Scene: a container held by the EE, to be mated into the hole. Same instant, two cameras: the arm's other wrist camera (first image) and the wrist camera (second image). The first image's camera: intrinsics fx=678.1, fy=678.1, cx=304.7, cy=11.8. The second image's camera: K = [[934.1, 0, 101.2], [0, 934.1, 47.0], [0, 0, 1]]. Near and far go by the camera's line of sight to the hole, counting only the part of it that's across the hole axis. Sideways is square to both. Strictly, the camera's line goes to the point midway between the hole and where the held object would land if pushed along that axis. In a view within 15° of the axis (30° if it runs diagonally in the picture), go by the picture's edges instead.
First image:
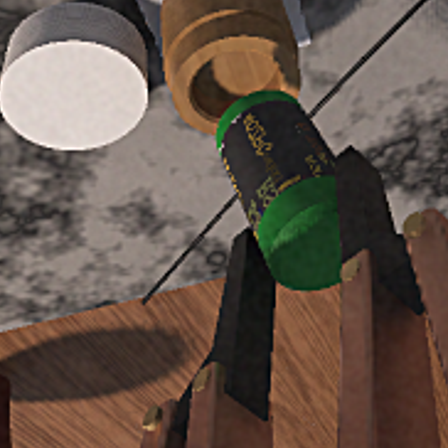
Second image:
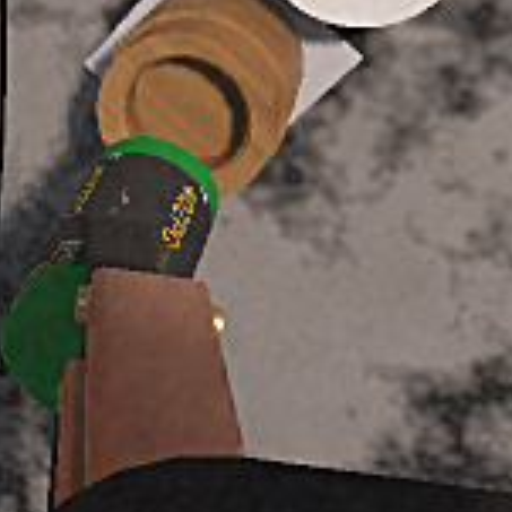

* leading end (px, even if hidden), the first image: (259, 126)
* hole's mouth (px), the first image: (238, 88)
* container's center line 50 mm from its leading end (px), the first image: (321, 240)
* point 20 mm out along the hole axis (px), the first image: (246, 130)
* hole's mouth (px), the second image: (183, 119)
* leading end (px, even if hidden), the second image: (158, 184)
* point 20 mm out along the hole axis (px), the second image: (162, 152)
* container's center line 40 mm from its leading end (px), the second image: (95, 313)
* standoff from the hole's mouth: 24 mm
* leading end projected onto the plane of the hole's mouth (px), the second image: (182, 142)
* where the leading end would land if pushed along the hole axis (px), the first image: (247, 76)
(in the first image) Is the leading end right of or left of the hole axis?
right
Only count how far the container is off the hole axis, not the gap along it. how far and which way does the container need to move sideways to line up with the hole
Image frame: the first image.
4 mm left
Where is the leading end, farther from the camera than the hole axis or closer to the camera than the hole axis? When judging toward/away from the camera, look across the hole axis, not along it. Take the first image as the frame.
closer
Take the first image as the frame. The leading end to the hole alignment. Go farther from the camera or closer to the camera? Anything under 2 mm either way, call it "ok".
farther
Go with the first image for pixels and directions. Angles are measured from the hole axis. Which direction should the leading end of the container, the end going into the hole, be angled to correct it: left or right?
right
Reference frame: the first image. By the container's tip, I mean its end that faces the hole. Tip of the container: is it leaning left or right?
Left.
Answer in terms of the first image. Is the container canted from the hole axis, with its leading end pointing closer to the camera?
no
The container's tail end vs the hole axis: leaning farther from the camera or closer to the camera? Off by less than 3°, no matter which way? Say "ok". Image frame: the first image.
closer
